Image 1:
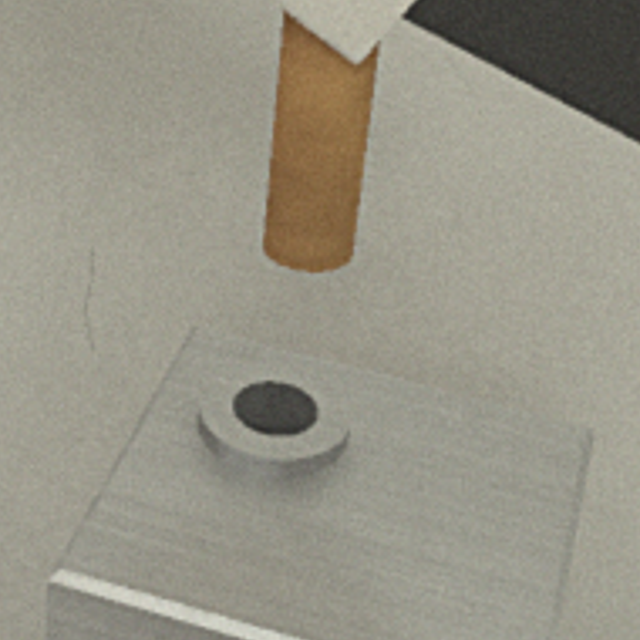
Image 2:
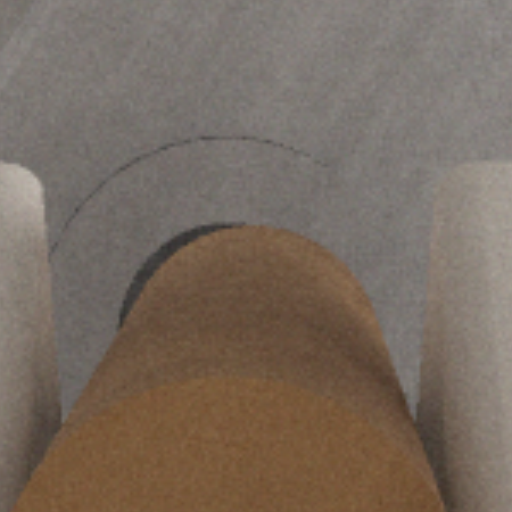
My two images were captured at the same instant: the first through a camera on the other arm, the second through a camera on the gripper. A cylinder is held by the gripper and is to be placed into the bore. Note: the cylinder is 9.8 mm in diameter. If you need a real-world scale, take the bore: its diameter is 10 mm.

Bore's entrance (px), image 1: x=275, y=408
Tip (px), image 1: x=307, y=249
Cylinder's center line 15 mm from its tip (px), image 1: x=321, y=122
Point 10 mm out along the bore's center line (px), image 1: x=284, y=339
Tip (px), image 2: x=253, y=357
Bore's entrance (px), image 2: x=227, y=334
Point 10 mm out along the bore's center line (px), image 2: x=238, y=357
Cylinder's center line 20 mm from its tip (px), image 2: x=246, y=430
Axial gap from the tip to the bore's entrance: 0.0219 m
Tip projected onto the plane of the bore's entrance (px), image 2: x=226, y=306
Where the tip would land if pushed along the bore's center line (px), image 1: x=285, y=407
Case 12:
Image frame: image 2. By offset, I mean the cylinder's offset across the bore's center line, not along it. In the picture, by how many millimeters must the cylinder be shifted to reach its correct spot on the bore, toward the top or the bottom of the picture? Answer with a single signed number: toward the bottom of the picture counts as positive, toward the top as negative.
+1.2 mm
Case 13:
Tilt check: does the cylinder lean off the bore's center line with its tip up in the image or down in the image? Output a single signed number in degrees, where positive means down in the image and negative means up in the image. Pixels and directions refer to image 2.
0
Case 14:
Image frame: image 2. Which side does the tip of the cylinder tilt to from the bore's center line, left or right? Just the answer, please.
Right
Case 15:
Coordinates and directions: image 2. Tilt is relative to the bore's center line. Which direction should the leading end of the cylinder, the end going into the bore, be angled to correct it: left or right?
left
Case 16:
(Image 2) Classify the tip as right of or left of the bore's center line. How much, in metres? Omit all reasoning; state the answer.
0.0000 m
